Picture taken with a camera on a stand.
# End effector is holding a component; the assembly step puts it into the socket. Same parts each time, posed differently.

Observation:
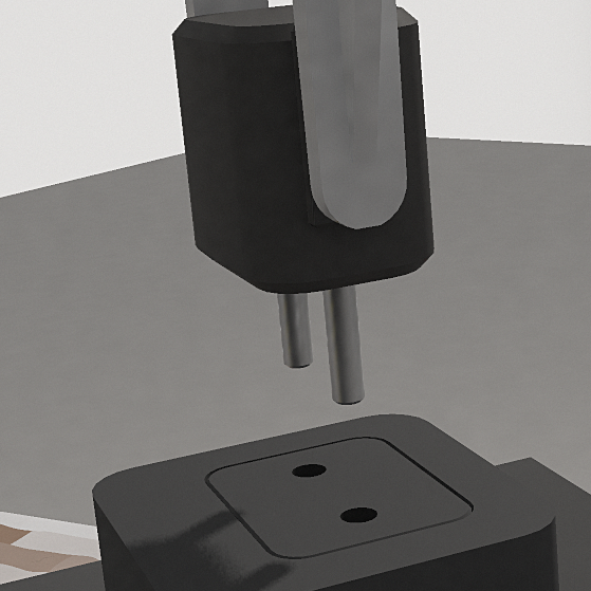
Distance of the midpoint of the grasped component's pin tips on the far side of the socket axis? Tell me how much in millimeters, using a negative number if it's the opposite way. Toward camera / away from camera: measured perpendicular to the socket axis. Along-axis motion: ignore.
0.0
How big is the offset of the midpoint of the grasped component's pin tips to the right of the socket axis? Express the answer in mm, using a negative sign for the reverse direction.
0.0
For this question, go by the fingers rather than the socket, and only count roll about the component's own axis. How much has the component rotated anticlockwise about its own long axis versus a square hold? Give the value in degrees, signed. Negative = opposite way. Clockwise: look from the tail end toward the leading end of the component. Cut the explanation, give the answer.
0.0
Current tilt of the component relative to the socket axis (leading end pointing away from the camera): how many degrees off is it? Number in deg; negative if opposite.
0.0
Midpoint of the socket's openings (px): (332,492)
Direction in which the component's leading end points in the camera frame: [0.09, 0.97, 0.24]

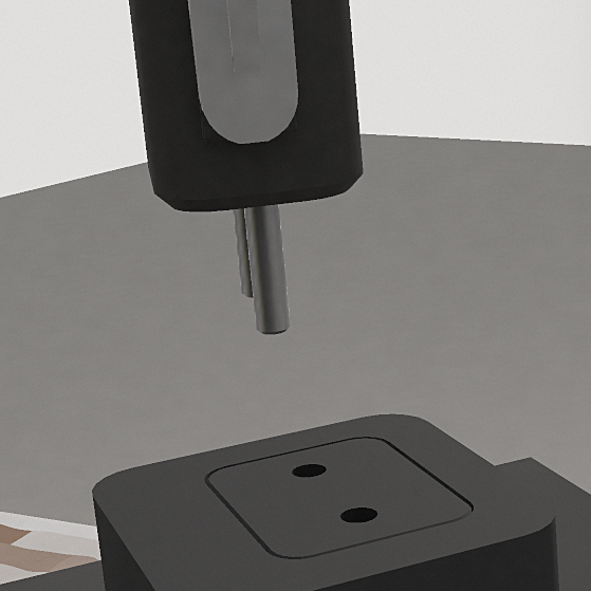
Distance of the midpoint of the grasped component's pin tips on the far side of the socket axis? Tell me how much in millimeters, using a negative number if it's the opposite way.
-5.8
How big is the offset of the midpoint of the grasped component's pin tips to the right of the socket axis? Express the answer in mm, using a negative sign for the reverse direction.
-6.9
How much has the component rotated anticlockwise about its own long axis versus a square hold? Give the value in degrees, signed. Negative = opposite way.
0.6
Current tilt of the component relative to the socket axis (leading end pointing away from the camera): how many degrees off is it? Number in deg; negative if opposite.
0.0
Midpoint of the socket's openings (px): (332,492)
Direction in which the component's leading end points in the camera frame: [0.09, 0.97, 0.24]

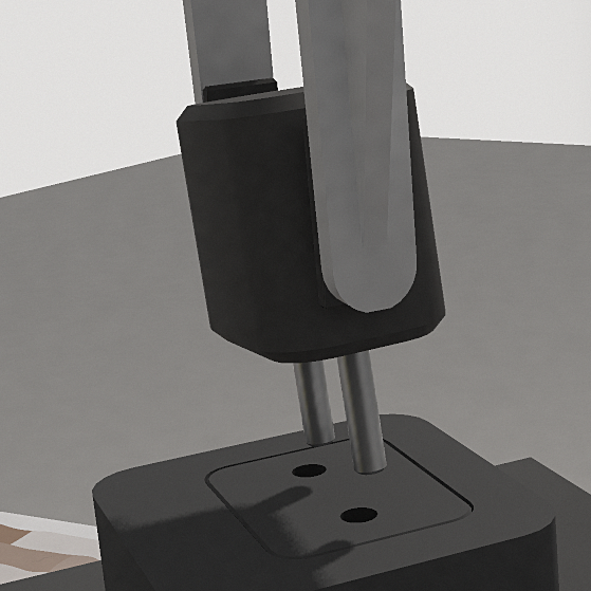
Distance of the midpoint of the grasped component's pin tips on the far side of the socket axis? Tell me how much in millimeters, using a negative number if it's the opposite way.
-3.1
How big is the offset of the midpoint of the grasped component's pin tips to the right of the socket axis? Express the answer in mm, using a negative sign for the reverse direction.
2.1
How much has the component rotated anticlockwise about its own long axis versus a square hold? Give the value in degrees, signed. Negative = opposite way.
0.1
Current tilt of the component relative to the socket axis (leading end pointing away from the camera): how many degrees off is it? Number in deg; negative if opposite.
-5.6
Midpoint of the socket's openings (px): (332,492)
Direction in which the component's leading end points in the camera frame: [0.15, 0.98, 0.14]

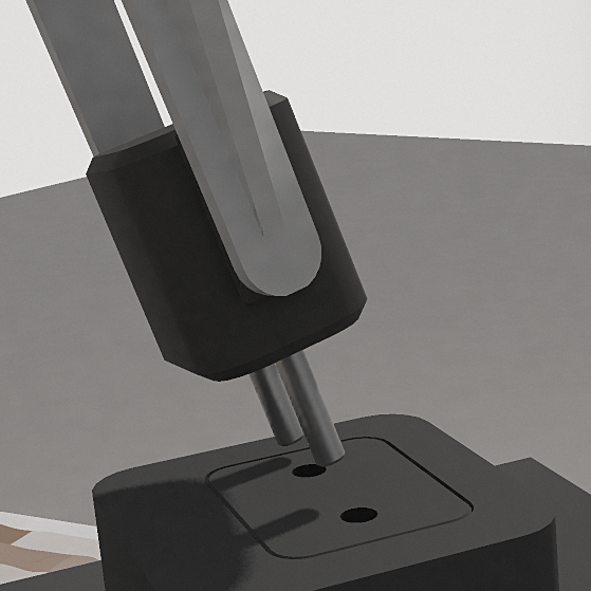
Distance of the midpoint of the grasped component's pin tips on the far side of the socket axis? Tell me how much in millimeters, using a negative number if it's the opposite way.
6.6
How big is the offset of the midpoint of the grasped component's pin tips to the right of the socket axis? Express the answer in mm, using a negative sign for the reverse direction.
-2.6
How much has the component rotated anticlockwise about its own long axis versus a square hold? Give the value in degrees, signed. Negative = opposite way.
-4.1
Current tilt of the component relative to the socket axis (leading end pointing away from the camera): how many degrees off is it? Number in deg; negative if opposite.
-4.9
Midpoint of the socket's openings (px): (332,492)
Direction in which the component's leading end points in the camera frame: [0.37, 0.92, 0.15]

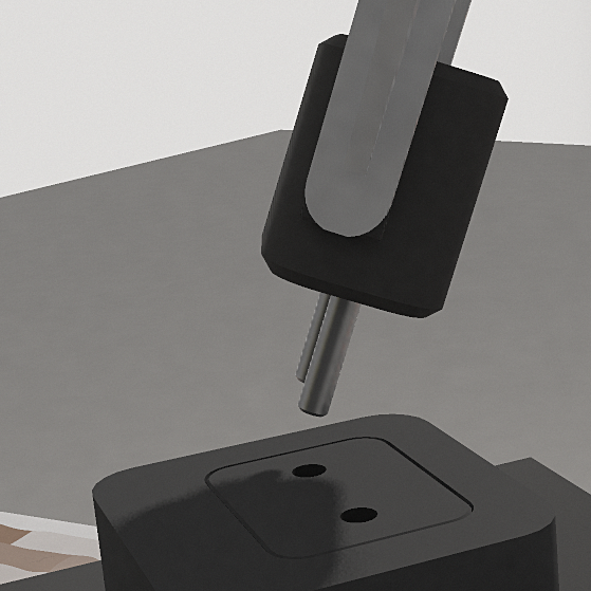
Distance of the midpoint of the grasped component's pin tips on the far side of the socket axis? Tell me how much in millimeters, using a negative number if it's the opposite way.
8.0
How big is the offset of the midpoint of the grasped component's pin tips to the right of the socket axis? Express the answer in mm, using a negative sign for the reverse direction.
-2.1
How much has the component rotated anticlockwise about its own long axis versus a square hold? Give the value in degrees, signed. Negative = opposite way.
9.3
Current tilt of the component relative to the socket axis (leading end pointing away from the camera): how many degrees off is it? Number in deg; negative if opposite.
-5.6
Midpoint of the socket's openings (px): (332,492)
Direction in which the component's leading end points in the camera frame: [-0.29, 0.95, 0.13]

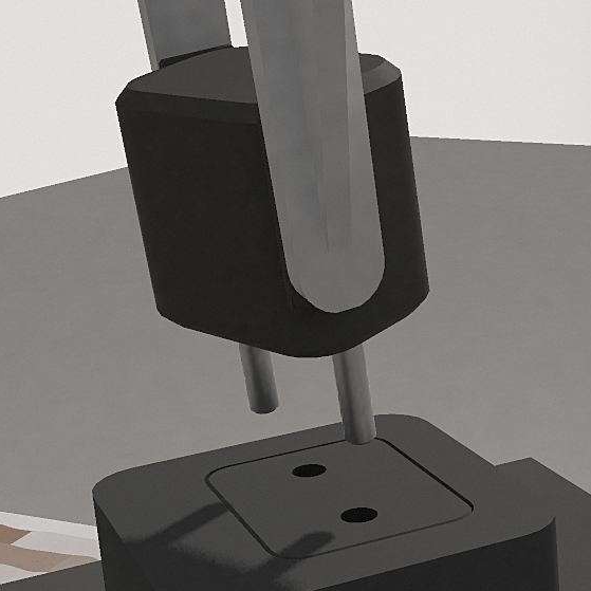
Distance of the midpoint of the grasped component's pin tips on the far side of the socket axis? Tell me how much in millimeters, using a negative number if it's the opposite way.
0.6
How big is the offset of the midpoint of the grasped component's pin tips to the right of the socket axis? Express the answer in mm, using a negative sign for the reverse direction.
-2.1
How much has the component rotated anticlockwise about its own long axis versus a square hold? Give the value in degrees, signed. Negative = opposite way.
23.9
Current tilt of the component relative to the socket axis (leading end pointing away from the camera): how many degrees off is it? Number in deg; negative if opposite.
7.2
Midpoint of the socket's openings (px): (332,492)
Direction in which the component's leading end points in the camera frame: [0.15, 0.92, 0.35]

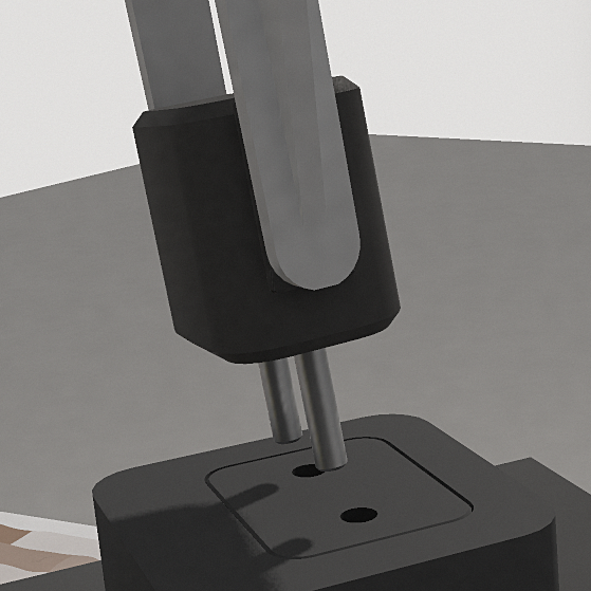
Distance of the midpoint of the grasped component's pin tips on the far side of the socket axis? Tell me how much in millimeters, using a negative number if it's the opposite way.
-1.0
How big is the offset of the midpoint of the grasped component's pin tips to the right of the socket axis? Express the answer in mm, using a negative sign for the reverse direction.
-2.8
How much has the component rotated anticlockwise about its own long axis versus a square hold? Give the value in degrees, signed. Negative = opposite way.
-0.8
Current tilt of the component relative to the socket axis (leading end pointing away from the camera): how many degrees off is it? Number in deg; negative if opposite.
-5.5
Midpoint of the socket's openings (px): (332,492)
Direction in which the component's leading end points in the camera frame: [0.19, 0.97, 0.14]

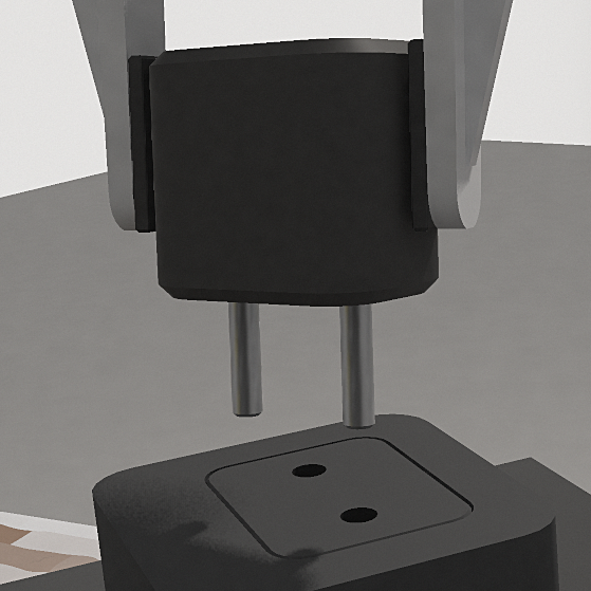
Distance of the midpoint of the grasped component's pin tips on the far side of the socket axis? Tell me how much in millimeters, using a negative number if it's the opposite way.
-3.5
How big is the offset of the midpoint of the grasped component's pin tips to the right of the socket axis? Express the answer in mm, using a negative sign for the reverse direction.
-3.4
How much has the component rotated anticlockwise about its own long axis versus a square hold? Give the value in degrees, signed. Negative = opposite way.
-12.8
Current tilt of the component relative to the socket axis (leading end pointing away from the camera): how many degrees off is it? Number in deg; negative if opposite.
-8.6
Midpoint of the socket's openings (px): (332,492)
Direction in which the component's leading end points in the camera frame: [0.03, 1.00, 0.09]
